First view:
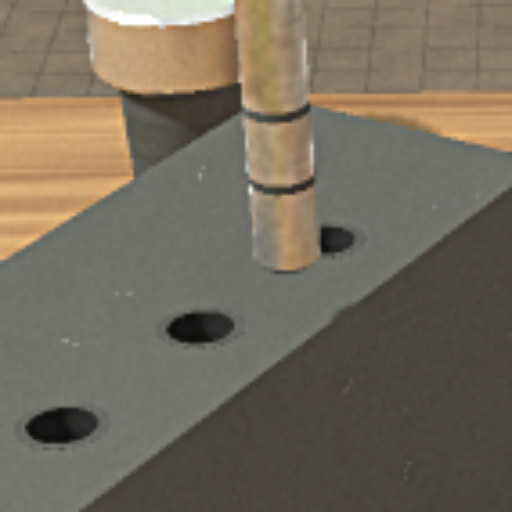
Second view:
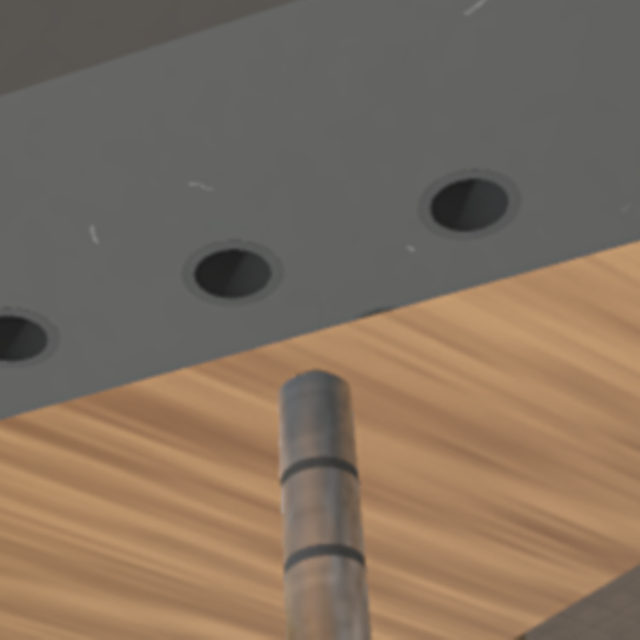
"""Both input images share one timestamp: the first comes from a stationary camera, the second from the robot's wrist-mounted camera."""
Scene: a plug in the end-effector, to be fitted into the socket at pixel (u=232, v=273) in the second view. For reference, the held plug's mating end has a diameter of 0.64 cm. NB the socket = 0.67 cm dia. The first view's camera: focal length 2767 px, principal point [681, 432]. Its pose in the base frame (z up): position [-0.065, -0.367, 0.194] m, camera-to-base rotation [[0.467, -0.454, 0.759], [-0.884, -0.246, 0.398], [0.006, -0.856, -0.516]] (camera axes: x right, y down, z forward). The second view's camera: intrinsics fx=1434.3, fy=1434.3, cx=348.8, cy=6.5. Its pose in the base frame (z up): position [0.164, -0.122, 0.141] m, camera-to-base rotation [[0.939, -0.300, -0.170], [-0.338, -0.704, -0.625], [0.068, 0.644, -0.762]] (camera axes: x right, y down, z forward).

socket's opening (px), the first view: [200, 327]
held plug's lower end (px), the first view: [288, 264]
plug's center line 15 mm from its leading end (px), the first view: [277, 124]
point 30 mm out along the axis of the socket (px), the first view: [174, 47]
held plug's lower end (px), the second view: [314, 385]
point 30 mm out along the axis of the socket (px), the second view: [235, 606]
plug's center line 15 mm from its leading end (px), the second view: [323, 547]
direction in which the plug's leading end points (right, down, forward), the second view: [-0.07, -0.64, 0.76]
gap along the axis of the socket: 7.4 mm
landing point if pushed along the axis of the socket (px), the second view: [310, 316]
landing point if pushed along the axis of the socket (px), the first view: [293, 329]

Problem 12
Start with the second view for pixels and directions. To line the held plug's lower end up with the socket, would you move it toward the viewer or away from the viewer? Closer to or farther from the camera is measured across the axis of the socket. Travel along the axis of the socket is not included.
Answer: toward

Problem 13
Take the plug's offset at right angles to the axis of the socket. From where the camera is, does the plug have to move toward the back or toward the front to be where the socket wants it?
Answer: front
